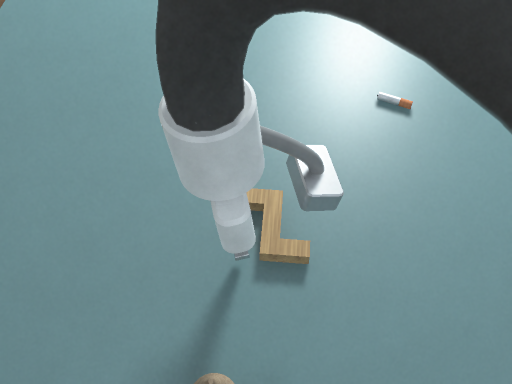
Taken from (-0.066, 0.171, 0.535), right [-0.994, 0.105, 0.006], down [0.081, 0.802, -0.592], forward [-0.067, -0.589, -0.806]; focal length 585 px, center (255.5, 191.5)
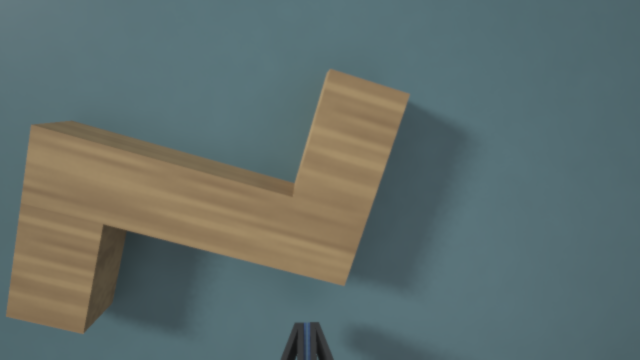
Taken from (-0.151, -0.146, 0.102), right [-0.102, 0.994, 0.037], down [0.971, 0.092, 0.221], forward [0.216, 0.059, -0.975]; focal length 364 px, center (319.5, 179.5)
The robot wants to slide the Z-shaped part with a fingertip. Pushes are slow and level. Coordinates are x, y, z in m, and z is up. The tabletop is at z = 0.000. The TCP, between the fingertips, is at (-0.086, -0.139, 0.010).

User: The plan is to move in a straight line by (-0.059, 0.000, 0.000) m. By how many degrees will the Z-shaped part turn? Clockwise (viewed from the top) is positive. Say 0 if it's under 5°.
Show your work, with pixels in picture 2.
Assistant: The push goes from (306, 333) to (329, 125).
In picture 2, it goes mostly up.
The center of mass is at (206, 202). Projected to the push's height, it's at (203, 205).
The push's line passes right of the center of mass.
Pushing up, right of the center of mass, turns it counterclockwise.
Answer: -39
